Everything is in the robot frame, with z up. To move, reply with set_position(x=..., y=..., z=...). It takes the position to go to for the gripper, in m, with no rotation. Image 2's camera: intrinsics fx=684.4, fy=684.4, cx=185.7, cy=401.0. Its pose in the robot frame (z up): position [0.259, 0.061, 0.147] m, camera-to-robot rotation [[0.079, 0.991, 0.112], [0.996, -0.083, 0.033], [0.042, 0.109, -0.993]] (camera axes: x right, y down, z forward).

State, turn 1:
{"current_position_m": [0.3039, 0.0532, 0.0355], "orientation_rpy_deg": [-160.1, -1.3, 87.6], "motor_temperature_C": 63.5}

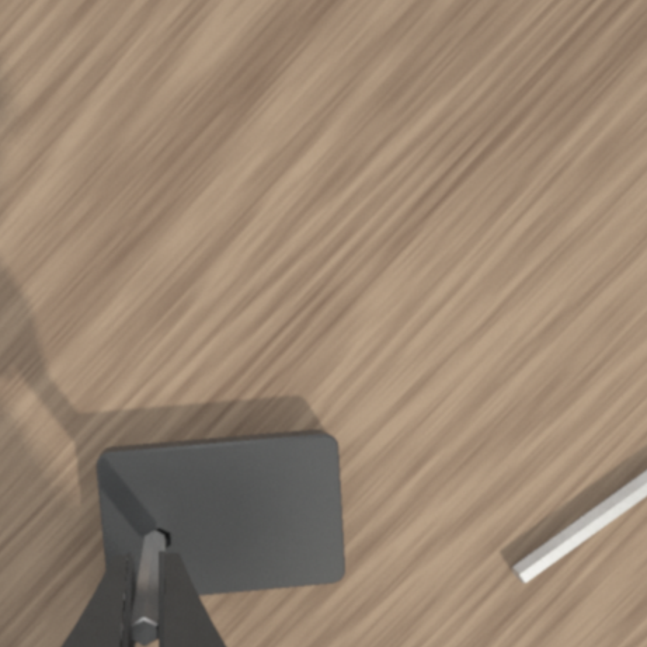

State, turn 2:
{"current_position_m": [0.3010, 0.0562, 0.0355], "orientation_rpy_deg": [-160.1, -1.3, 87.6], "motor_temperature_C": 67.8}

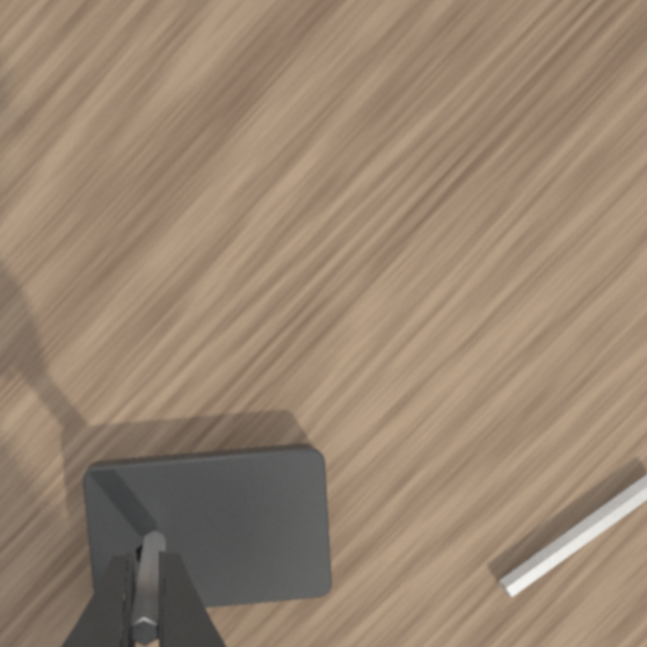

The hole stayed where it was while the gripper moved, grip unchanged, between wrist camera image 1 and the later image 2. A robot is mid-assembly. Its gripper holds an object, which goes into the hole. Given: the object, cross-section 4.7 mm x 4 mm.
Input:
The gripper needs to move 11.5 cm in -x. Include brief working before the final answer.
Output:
Now at [0.3010, 0.0562, 0.0355]
Move by [-0.1150, 0.0000, 0.0000]
x: 0.3010 - 0.1150 = 0.1860
y: 0.0562 + 0.0000 = 0.0562
z: 0.0355 + 0.0000 = 0.0355
Final answer: set_position(x=0.1860, y=0.0562, z=0.0355)

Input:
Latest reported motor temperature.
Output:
67.8 C

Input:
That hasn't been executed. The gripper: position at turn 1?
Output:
[0.3039, 0.0532, 0.0355]
